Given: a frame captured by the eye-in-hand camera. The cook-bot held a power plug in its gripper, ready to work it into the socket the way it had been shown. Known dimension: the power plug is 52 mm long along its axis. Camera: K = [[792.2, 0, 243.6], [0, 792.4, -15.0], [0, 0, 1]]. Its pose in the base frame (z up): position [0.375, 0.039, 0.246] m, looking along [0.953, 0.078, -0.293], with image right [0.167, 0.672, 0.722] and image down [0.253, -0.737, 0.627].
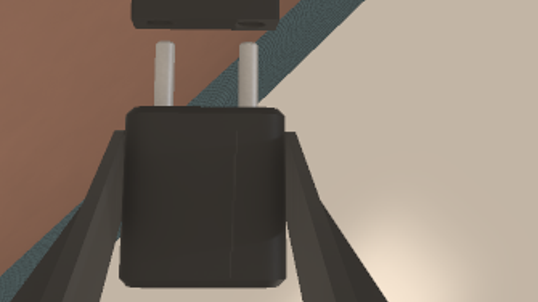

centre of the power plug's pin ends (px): (207, 42)
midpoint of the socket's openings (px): (205, 24)
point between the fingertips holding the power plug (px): (205, 158)
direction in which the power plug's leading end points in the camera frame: [0.00, -0.96, 0.26]
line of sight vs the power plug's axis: 79°
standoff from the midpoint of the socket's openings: 1 mm
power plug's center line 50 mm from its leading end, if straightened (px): (203, 274)
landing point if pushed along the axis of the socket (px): (207, 39)
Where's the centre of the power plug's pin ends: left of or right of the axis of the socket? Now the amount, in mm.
0 mm
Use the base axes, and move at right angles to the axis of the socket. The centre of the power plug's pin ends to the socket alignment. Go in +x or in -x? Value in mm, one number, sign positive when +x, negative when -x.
-16
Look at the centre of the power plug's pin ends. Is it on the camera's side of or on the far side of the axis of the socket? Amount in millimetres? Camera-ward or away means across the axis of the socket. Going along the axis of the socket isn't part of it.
far side, 16 mm
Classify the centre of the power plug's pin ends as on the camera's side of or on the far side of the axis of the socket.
far side
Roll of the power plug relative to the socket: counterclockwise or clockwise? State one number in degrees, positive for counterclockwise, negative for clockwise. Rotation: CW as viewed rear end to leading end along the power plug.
0
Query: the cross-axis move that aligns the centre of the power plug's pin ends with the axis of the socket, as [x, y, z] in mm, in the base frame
[-16.0, 2.1, 2.3]
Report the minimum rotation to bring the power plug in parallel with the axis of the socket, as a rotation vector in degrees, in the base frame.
[0, 0, 0]
